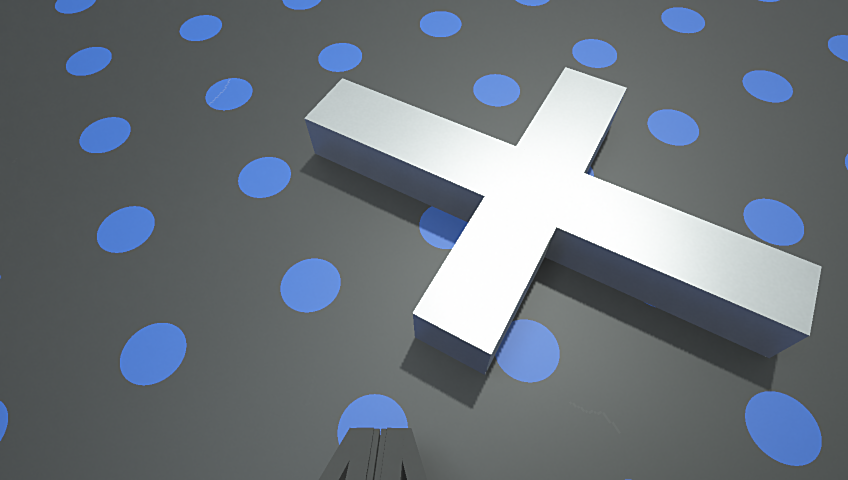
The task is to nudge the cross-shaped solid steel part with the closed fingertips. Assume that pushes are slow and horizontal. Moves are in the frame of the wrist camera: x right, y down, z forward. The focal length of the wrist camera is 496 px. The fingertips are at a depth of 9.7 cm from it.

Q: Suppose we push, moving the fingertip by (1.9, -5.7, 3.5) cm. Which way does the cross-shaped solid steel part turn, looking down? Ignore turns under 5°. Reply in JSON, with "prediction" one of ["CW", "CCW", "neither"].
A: {"prediction": "CW"}
